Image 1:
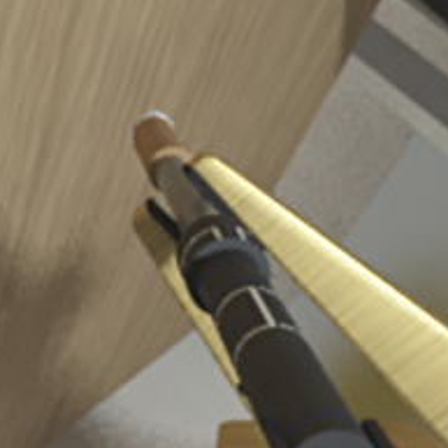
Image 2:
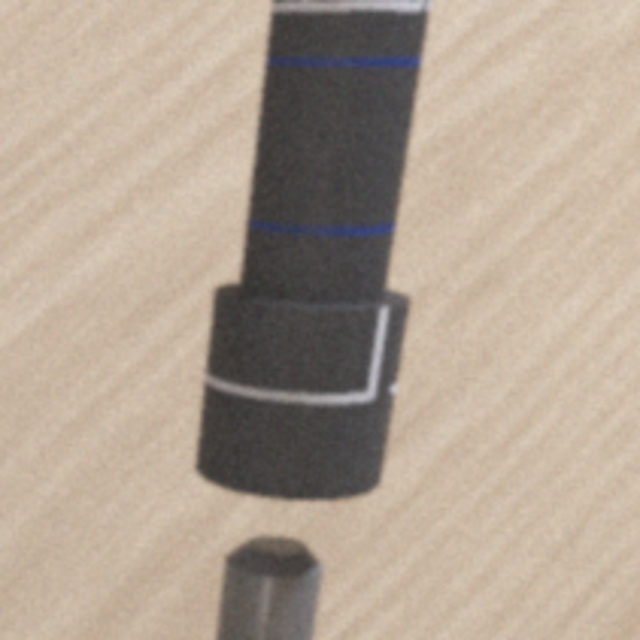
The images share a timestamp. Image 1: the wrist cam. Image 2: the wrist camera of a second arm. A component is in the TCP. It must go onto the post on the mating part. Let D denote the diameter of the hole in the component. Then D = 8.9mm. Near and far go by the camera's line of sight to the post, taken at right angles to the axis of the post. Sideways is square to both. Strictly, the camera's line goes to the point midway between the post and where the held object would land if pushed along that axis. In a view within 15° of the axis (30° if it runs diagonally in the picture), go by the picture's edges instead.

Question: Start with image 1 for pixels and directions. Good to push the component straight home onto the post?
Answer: Yes. It's lined up and straight, so guide it straight on.
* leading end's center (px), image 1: (214, 252)
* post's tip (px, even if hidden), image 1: (209, 242)
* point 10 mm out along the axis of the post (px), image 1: (218, 259)
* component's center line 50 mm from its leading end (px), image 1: (270, 357)
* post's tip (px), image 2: (276, 544)
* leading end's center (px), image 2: (285, 476)
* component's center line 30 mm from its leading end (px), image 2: (338, 88)
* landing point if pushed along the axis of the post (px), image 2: (276, 544)
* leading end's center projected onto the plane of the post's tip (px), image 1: (209, 242)
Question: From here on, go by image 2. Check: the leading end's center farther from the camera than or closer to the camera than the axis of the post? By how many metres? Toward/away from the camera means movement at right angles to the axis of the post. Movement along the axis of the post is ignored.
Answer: 0.0000 m
